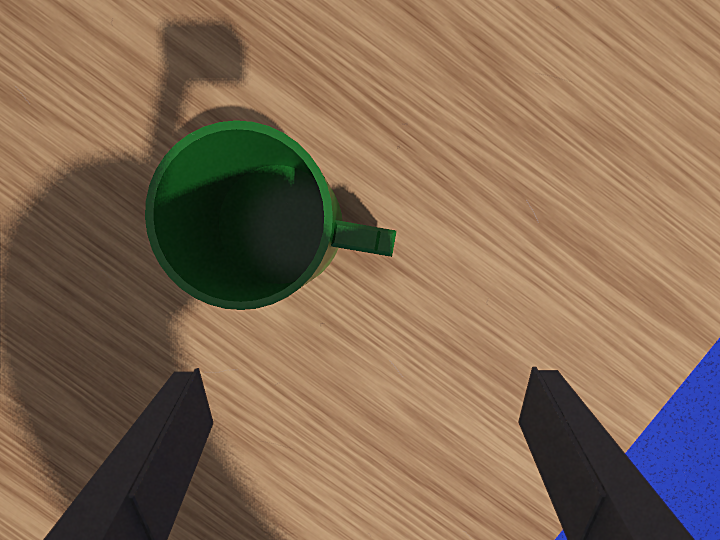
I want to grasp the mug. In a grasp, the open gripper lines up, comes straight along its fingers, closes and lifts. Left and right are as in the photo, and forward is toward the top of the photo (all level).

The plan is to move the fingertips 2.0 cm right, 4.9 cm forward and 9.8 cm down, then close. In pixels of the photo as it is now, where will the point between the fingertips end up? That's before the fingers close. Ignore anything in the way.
(407, 212)

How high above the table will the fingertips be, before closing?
6.0 cm

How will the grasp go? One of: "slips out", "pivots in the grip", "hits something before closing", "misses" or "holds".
hits something before closing

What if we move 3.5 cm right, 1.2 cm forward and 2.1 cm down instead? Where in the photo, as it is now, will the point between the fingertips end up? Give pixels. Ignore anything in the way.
(490, 323)

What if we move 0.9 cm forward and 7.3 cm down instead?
(364, 305)
